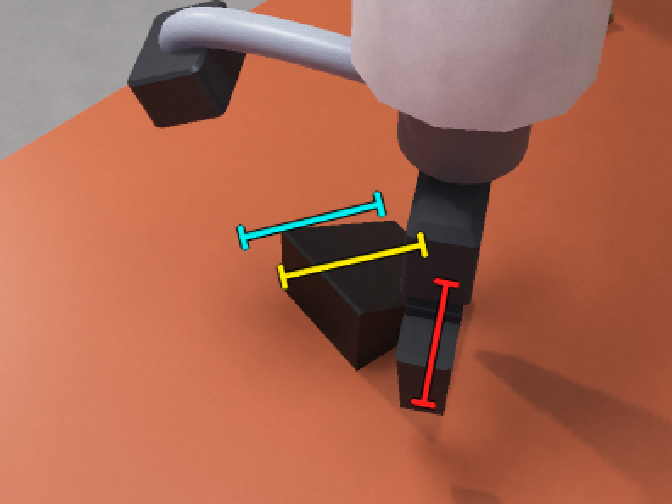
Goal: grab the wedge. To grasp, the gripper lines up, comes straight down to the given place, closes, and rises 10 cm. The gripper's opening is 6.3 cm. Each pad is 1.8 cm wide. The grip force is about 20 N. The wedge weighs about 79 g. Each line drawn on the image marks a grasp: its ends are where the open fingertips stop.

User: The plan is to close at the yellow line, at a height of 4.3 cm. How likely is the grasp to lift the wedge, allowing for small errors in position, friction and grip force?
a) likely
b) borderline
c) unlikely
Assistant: c
